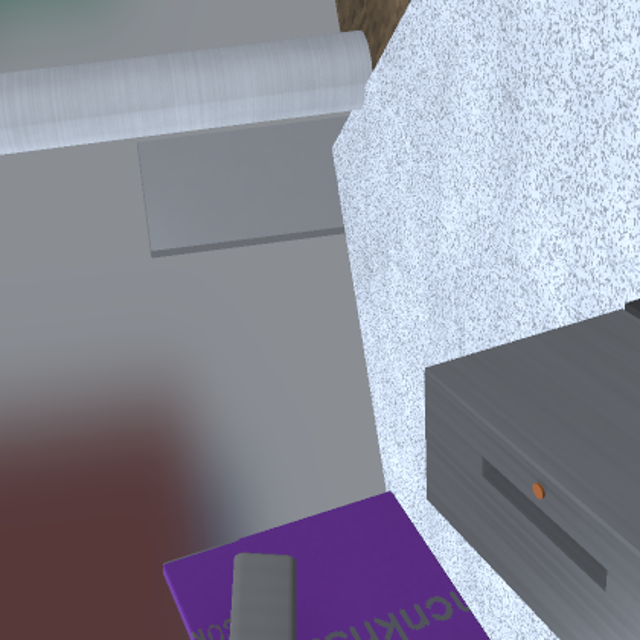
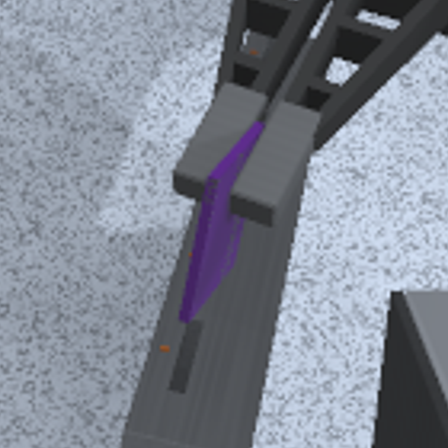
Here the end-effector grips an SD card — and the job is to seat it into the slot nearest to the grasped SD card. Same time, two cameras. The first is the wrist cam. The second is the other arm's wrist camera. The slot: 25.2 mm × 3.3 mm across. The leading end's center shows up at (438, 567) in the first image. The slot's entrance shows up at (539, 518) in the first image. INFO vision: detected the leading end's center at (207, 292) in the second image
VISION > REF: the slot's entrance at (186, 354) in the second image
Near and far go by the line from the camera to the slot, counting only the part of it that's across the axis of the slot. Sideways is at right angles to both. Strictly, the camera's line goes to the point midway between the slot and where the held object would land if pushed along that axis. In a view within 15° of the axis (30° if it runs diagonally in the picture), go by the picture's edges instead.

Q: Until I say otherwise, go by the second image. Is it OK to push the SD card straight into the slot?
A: Not yet. Twist the SD card 13 degrees counterclockwise, as seen from its tail end. Move the SD card 1 mm left and 1 mm toward the camera. Then slide it straight in.
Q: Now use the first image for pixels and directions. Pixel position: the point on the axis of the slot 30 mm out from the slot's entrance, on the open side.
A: (328, 593)
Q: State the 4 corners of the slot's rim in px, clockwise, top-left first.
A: (482, 455), (607, 569), (605, 592), (482, 475)
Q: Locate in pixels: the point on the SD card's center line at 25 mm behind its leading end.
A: (252, 630)
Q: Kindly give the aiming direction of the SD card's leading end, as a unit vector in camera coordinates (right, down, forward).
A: [0.94, -0.22, 0.27]
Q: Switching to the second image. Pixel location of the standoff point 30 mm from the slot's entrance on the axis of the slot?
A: (214, 228)
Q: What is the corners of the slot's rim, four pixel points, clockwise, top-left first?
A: (188, 318), (204, 321), (184, 394), (167, 390)
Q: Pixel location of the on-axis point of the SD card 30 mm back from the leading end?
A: (235, 158)
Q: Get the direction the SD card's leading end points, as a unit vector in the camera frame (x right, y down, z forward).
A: [-0.10, 0.79, 0.61]
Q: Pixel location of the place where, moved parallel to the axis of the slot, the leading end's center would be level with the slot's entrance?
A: (193, 354)
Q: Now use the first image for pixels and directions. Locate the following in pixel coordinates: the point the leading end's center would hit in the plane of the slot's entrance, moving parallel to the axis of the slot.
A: (542, 529)
